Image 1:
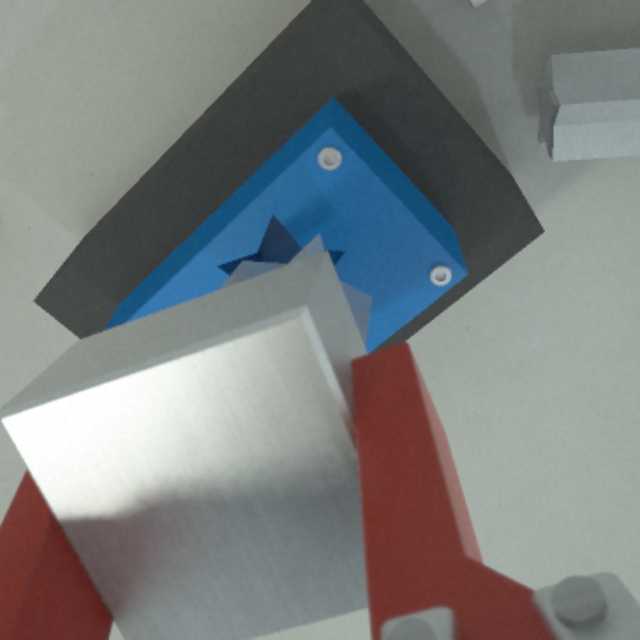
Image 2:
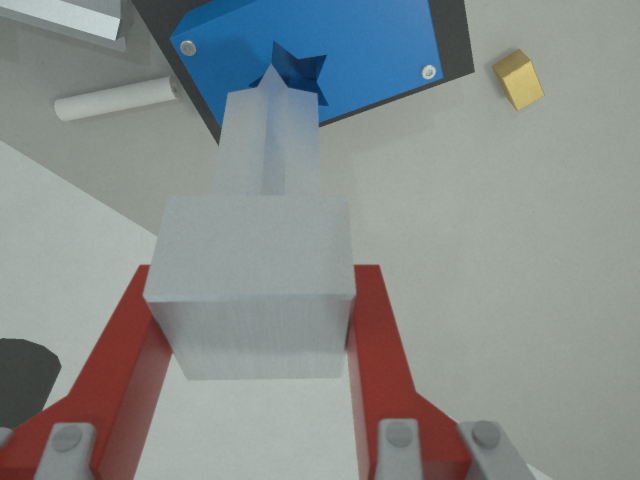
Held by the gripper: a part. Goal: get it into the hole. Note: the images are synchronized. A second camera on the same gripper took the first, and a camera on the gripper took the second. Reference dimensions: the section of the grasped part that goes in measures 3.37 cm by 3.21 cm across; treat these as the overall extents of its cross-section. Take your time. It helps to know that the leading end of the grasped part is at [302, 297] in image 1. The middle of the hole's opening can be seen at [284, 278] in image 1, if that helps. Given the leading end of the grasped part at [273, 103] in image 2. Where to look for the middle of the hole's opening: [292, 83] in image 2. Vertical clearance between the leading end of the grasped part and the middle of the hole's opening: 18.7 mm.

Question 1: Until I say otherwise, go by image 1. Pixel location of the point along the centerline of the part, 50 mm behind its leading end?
[272, 370]

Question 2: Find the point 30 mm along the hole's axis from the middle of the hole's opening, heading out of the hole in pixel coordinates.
[275, 328]

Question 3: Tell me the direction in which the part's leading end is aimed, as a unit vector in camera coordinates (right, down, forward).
[0.08, -0.36, 0.93]

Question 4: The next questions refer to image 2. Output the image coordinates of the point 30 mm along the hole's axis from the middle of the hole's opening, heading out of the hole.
[290, 116]

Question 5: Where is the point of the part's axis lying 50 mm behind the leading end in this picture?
[267, 196]

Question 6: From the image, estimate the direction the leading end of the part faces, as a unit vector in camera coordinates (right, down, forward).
[-0.03, -0.78, 0.62]

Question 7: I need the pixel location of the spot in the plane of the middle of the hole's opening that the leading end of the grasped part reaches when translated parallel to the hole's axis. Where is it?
[276, 84]

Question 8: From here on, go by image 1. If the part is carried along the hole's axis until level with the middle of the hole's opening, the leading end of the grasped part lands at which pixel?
[306, 268]

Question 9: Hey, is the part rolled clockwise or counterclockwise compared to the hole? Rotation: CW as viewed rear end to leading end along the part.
clockwise

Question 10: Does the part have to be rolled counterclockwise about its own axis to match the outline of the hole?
yes

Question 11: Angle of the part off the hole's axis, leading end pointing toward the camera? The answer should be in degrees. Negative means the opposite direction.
-8

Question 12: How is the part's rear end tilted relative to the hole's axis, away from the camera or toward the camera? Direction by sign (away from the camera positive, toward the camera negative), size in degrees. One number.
-8

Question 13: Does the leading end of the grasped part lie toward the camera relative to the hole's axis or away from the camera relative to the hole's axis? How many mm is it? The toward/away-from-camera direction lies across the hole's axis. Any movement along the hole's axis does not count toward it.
toward, 4 mm

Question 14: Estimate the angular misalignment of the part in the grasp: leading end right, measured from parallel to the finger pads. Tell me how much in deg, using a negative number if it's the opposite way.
0

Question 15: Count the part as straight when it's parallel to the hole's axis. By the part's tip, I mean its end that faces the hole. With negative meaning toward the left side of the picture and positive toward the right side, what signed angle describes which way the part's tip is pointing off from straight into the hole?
+5°

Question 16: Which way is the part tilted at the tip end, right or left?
Right

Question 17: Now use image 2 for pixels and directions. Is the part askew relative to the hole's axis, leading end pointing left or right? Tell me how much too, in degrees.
left, 1°

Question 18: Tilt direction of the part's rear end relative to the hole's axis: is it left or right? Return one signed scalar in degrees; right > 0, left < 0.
1
